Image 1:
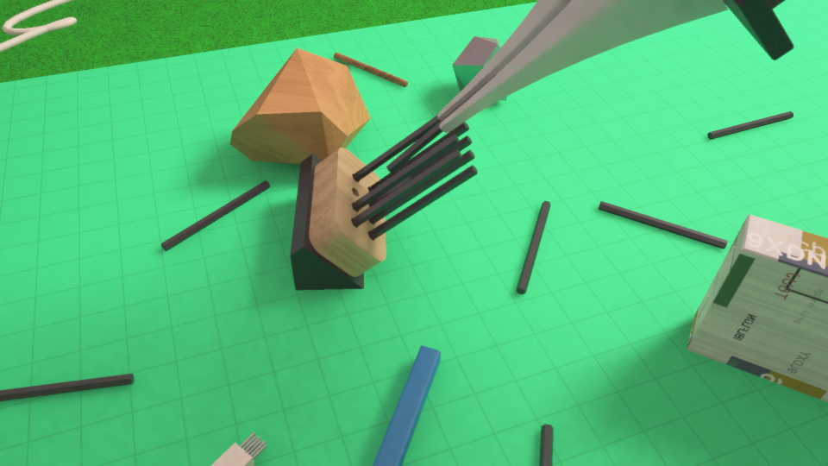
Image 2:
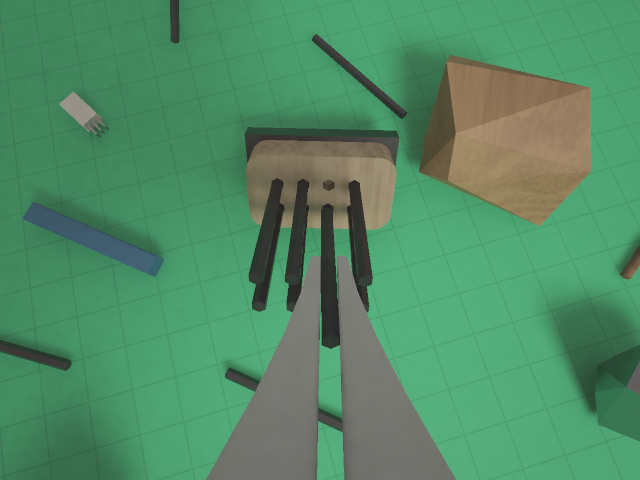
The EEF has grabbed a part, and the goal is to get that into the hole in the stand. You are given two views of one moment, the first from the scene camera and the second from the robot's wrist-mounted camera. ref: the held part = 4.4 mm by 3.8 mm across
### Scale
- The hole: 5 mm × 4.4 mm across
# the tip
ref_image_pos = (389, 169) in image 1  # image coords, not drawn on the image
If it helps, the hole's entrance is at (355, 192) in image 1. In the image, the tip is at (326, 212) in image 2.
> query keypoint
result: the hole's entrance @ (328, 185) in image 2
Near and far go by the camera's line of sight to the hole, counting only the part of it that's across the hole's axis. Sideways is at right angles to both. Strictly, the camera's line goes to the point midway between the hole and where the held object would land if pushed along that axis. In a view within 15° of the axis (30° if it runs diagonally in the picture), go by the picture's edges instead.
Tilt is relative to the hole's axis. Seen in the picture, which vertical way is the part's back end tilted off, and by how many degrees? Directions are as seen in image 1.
Up, 5°

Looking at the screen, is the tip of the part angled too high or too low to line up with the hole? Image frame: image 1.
Too low

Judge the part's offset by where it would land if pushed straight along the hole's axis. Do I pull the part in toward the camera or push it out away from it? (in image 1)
Push it out away from the camera, 0.6 mm.

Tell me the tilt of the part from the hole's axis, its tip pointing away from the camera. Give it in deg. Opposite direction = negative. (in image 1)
2

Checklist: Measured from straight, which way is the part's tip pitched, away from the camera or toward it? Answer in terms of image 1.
The tip is pitched 2° away from the camera.
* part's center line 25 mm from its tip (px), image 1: (432, 134)
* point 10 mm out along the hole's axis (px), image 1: (372, 180)
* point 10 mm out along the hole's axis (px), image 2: (328, 198)
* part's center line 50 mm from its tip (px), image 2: (329, 310)
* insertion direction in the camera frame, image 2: [0.02, -0.58, 0.82]
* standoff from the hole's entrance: 0.0199 m
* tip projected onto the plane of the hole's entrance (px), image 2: (326, 185)
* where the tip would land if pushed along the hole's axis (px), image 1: (355, 193)

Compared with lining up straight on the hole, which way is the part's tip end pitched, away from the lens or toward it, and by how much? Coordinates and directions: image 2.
Away from the lens, 5°
